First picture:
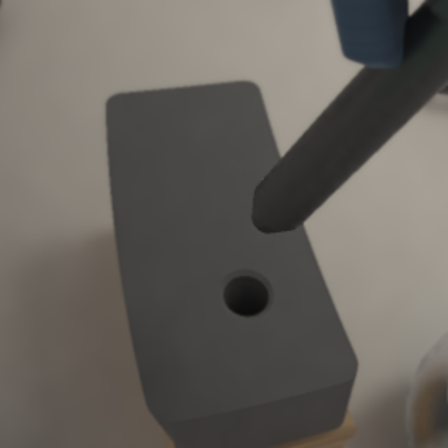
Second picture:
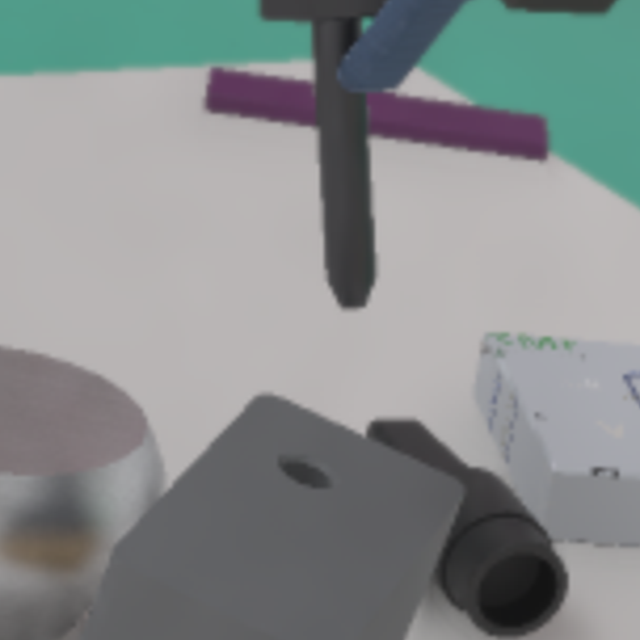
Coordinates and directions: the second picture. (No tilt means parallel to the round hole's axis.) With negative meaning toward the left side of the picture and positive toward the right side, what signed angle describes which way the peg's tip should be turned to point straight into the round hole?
-24°
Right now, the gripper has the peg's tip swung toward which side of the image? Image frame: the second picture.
Right
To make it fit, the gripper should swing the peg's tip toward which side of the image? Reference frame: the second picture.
Left
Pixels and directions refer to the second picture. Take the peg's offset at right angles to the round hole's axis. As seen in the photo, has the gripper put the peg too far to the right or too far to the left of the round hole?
It has put it too far to the left.
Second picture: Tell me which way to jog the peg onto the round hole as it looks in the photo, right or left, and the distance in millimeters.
Right, 2 millimeters
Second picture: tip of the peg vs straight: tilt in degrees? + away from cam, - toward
-12°
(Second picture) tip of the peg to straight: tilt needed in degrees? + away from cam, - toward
+12°
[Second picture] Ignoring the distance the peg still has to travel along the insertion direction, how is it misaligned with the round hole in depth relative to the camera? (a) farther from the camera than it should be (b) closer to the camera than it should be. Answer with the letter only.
a
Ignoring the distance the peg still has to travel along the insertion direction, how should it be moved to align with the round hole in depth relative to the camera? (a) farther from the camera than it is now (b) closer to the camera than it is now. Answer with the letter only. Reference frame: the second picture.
b
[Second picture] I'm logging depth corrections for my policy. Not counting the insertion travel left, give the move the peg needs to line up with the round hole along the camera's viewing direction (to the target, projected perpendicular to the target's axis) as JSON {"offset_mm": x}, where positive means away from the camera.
{"offset_mm": -3}
